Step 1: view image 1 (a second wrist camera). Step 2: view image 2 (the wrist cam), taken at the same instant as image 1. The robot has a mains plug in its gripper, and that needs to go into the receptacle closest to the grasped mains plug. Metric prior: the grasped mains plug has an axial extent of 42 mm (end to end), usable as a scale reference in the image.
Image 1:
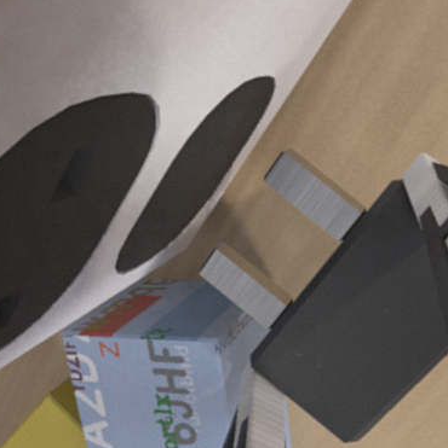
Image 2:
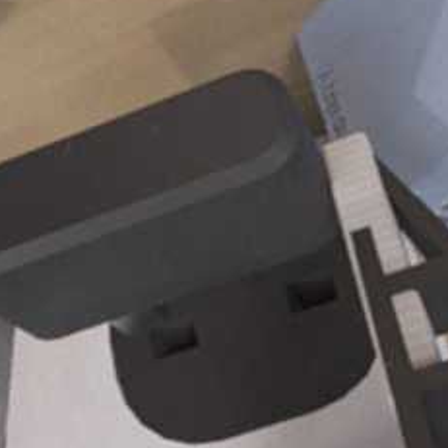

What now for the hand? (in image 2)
It's lined up and straight, so push it straight in.
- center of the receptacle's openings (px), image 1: (197, 178)
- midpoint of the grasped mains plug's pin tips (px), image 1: (241, 211)
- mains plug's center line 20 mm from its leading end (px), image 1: (330, 283)
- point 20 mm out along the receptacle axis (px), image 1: (286, 249)
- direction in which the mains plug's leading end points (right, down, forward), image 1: [-0.78, -0.63, 0.03]
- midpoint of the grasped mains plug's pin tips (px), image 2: (219, 293)
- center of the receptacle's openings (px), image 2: (240, 315)
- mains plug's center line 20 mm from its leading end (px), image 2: (168, 244)
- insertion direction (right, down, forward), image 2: [0.33, 0.42, 0.85]
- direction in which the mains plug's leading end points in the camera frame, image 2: [0.33, 0.42, 0.85]
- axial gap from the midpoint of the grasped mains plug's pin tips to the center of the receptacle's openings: 10 mm
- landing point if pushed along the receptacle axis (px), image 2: (239, 313)
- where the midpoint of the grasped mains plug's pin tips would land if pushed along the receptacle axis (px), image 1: (198, 177)
